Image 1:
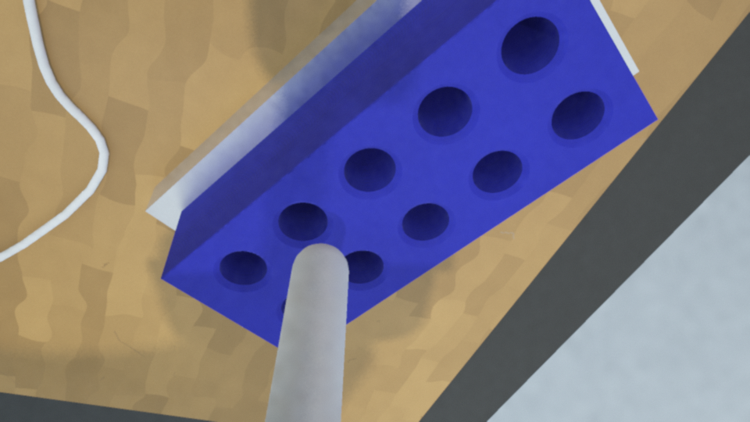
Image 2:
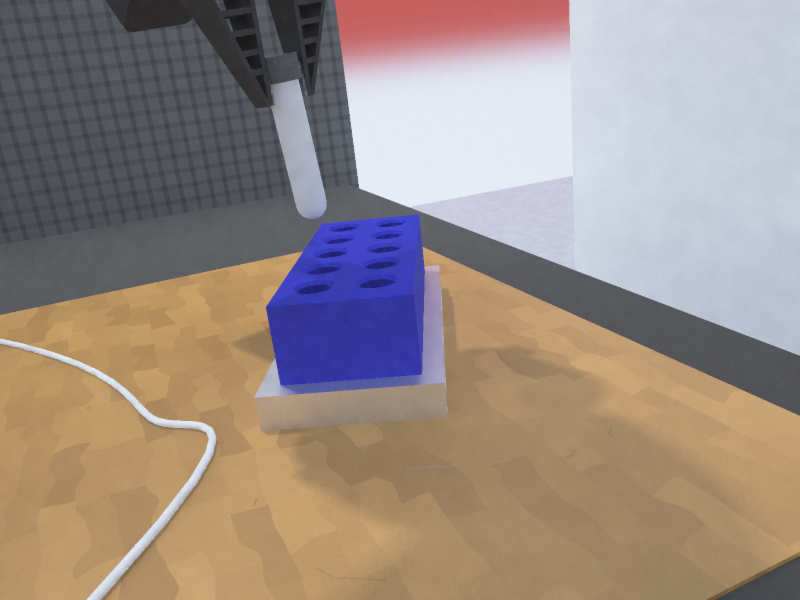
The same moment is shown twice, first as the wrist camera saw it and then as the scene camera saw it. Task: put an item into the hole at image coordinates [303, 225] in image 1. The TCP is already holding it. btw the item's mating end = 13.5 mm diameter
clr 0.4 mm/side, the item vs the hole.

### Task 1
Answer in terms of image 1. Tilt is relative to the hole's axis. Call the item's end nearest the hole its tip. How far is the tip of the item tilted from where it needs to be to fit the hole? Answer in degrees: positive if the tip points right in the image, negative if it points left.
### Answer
+6°
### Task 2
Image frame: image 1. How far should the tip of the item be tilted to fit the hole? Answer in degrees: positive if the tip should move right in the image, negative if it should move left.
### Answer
-6°
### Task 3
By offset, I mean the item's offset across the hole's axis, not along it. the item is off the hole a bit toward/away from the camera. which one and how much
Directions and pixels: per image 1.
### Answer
toward, 7.9 mm
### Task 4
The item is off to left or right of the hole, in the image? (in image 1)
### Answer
Right
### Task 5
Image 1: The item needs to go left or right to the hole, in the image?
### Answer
Left
